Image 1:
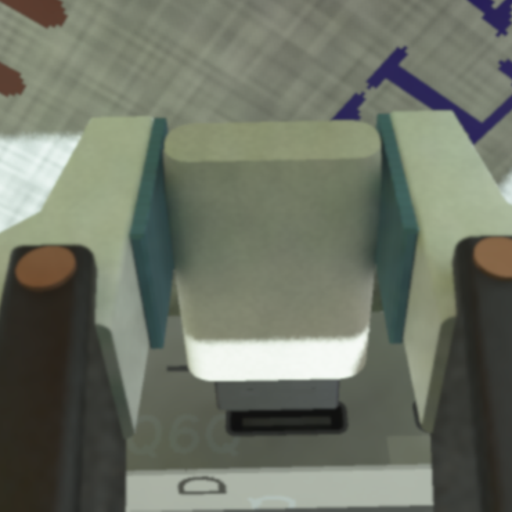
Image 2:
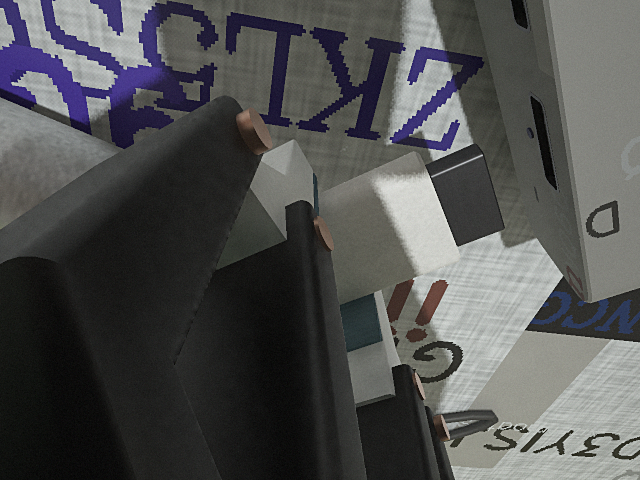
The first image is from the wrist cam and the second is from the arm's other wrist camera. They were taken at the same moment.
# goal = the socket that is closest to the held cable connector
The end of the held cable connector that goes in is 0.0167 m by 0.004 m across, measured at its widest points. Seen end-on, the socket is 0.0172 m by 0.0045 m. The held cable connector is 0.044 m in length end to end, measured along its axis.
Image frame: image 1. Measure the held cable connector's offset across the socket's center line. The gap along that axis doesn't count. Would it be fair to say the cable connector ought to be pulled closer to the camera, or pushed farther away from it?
pushed
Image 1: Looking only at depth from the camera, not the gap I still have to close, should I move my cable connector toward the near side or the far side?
Toward the far side.
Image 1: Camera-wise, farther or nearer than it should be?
Nearer
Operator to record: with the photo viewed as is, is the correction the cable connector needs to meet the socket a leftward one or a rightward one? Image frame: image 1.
Rightward
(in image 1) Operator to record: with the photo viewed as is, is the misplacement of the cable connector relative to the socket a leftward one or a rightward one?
Leftward
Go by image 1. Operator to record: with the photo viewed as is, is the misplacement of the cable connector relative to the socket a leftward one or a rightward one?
Leftward
